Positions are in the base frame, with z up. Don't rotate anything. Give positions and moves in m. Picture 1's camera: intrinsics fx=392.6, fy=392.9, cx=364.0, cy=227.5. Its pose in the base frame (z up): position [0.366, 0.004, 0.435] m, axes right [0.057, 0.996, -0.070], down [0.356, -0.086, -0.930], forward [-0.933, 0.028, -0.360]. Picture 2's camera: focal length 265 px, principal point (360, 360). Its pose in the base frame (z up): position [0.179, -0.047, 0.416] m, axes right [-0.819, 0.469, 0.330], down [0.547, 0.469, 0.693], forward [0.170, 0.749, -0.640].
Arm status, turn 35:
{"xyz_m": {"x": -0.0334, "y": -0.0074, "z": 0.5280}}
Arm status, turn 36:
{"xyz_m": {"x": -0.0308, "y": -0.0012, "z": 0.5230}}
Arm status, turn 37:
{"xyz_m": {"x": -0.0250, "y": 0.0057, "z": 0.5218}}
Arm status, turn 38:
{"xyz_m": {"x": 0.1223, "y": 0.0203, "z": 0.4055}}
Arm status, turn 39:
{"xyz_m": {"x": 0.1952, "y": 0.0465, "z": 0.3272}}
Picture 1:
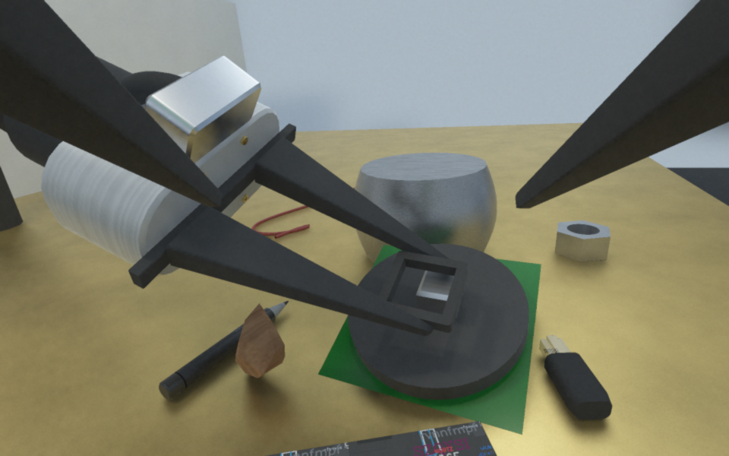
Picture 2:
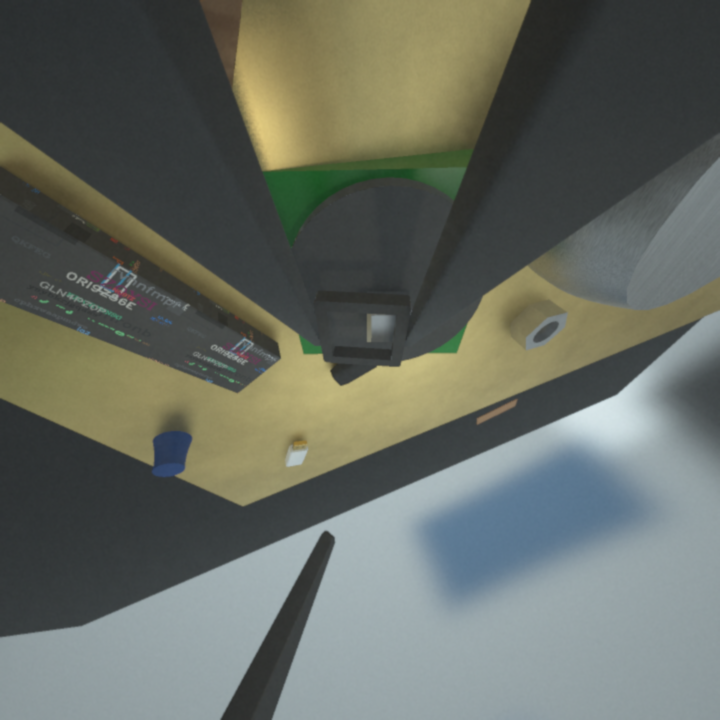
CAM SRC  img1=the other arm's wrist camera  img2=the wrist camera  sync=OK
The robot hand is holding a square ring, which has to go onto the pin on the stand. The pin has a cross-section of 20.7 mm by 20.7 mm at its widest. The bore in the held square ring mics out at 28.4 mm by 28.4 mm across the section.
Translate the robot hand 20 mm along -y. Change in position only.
{"x": 0.0000, "y": -0.0200, "z": 0.0000}
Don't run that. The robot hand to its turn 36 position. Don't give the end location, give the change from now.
{"x": -0.2260, "y": -0.0477, "z": 0.1958}
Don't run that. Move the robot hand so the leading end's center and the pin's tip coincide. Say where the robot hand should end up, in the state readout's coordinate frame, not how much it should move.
{"x": 0.1863, "y": 0.0570, "z": 0.3278}
